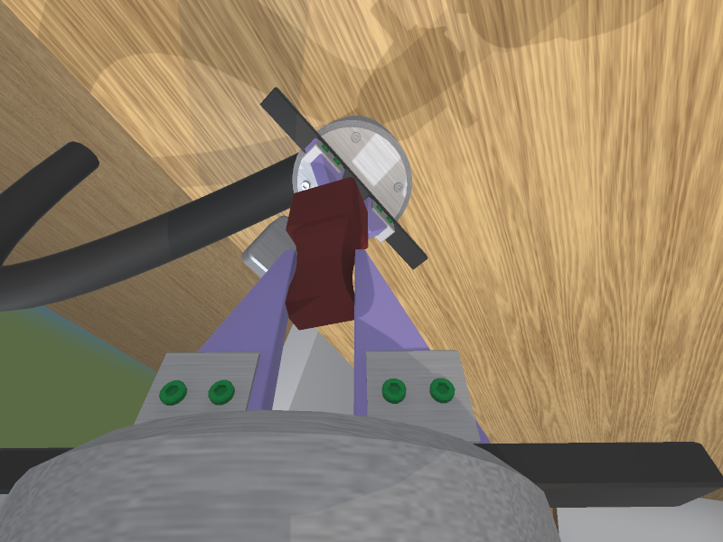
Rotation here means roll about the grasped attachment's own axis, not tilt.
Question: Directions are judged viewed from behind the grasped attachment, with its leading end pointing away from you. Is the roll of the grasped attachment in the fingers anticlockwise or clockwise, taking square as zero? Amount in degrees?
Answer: 18.1° anticlockwise
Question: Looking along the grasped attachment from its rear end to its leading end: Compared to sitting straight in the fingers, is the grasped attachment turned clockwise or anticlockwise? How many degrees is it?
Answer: 18.1° anticlockwise
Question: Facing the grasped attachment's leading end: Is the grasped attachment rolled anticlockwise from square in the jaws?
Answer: No
